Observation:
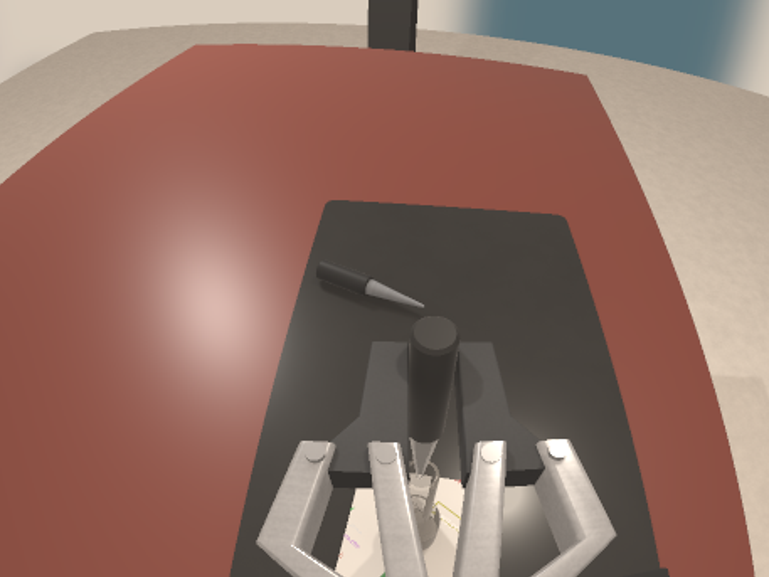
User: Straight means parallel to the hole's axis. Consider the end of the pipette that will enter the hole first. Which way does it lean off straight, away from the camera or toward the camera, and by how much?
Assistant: Away from the camera, 2°

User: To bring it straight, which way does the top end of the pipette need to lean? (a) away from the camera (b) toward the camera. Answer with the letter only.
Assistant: a

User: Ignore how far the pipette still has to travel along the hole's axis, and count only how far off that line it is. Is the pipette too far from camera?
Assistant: No

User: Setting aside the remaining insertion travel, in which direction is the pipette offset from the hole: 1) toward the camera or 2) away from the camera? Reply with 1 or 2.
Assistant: 1

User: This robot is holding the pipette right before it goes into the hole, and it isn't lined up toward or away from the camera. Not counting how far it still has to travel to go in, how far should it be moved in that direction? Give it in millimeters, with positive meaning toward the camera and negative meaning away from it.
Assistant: -4.4 mm
